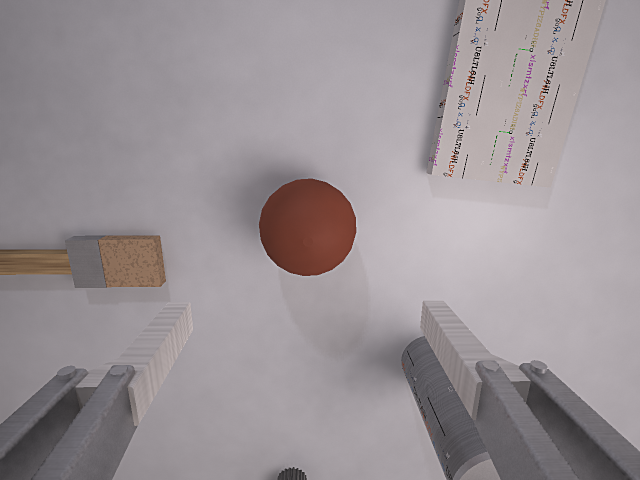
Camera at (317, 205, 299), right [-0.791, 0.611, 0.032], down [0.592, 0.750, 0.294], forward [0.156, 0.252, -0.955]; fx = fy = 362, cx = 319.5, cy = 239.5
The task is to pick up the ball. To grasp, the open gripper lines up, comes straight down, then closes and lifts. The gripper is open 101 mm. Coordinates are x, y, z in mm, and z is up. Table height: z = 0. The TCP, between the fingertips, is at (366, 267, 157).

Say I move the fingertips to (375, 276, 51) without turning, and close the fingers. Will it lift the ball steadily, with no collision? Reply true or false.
false
